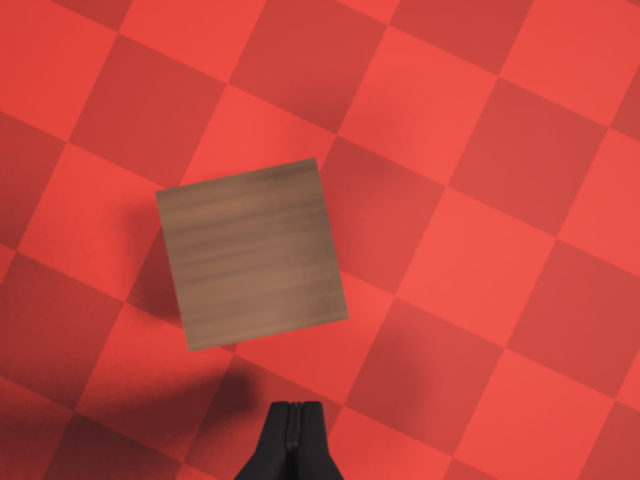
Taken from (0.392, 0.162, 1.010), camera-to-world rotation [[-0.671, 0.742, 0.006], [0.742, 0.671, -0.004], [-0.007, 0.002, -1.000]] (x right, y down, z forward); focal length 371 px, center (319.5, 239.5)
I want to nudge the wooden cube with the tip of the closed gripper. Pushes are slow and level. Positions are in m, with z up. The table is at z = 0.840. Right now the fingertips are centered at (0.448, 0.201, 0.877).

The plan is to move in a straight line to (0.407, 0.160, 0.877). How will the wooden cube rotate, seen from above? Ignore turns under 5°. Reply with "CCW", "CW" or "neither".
CCW
